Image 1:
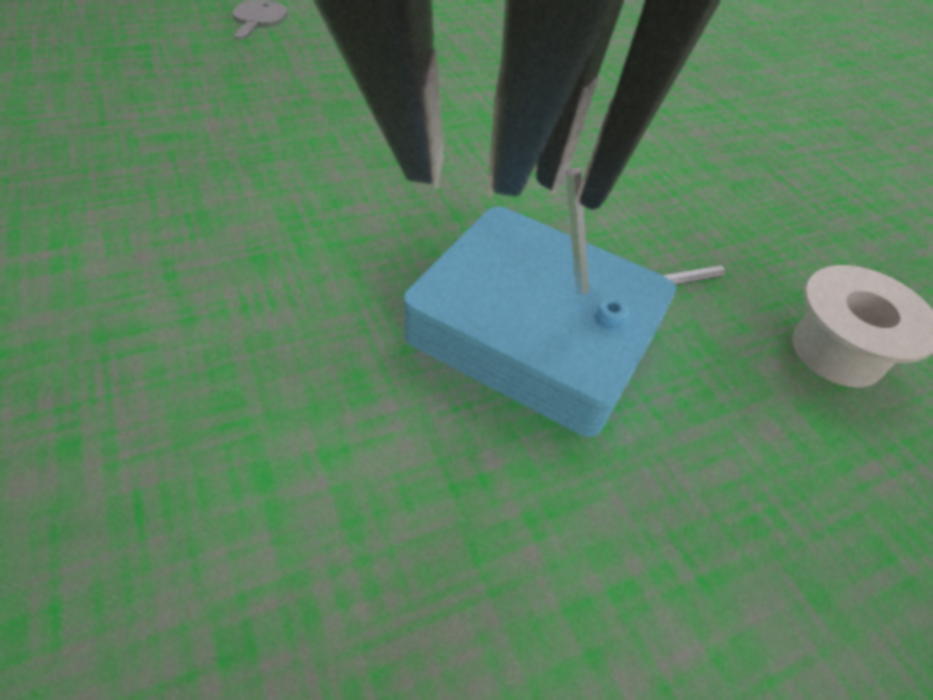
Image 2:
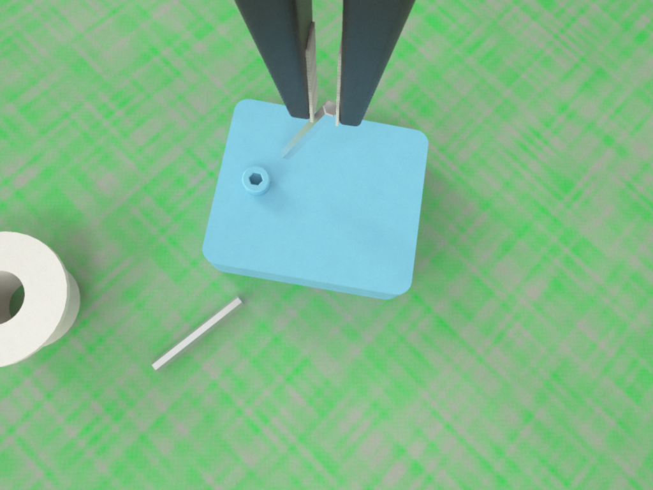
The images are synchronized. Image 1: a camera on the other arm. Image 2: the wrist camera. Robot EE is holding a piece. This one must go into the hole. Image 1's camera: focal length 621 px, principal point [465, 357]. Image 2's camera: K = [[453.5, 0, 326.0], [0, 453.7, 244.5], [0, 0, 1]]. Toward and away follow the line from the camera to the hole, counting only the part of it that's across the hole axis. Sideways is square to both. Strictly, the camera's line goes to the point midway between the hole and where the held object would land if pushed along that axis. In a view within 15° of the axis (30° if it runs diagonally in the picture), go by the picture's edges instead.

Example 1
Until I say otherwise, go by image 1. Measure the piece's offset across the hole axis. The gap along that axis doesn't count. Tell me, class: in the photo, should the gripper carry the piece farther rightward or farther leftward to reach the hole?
It should carry it farther rightward.
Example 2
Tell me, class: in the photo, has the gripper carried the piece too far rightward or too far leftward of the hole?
It has carried it too far leftward.
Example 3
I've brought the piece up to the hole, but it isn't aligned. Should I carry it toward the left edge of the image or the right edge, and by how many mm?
The right edge, 10.5 mm
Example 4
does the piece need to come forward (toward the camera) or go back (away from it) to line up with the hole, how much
back, 5.9 mm
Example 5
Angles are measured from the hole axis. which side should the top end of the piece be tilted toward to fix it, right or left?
right
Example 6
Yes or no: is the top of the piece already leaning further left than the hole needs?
yes
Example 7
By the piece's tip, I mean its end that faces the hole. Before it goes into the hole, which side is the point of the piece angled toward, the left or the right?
It's angled toward the right.
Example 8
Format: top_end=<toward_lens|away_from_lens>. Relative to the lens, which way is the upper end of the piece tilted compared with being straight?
top_end=away_from_lens
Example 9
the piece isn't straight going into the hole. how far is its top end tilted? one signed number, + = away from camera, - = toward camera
+5°
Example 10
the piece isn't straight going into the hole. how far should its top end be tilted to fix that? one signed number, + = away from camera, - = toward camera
-5°
